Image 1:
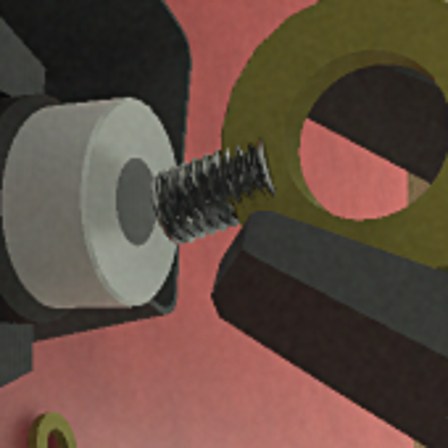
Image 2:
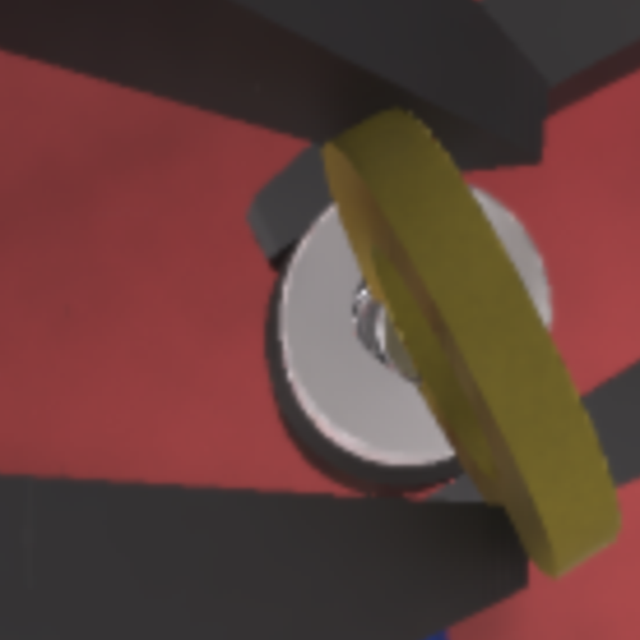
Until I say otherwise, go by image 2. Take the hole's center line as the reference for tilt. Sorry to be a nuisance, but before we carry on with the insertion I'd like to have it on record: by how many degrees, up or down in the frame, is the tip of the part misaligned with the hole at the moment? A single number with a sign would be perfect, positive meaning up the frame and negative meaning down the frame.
+13°
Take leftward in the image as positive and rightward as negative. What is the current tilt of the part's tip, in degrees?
8°
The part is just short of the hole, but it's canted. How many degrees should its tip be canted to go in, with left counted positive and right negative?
-8°
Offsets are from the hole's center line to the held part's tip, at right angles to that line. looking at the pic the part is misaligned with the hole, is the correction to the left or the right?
to the right
